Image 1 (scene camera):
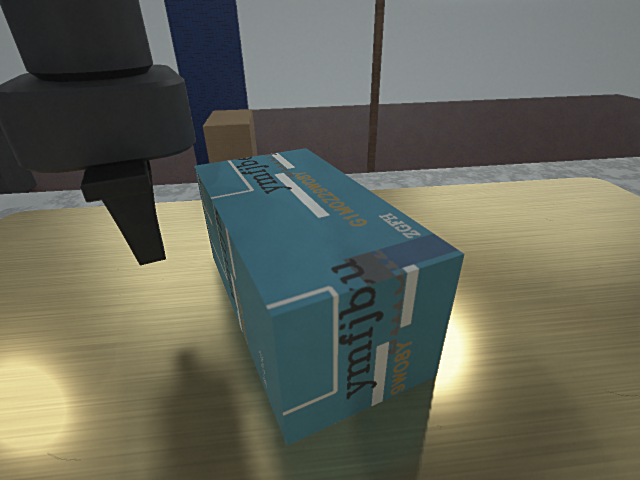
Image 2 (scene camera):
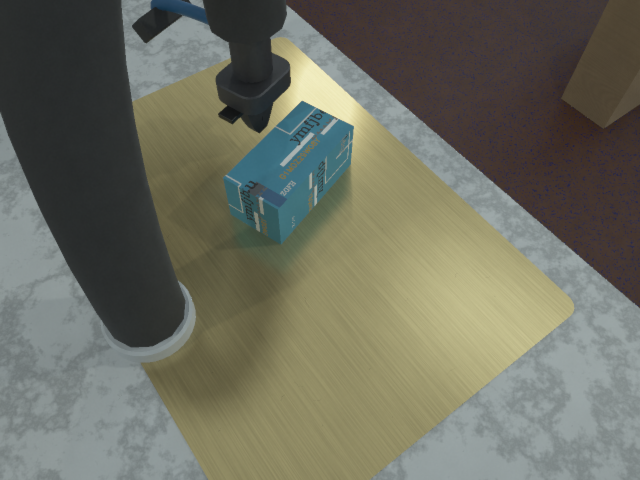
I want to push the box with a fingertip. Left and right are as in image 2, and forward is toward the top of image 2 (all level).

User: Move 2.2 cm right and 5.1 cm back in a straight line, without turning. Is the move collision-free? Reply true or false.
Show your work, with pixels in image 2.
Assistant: Path of the gripper's tip: [259, 128] to [276, 161]
Height above the table: 3.6 cm to 3.6 cm
After 3.0 cm, a finger hits the box at [271, 130].
Answer: false
